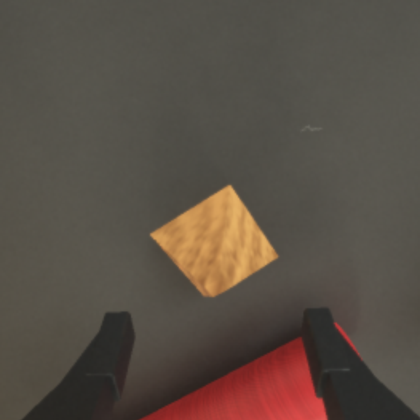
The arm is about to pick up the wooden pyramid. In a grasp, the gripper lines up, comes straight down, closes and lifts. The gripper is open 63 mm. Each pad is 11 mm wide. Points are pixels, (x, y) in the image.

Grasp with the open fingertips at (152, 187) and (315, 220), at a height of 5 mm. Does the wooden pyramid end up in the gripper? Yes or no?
No
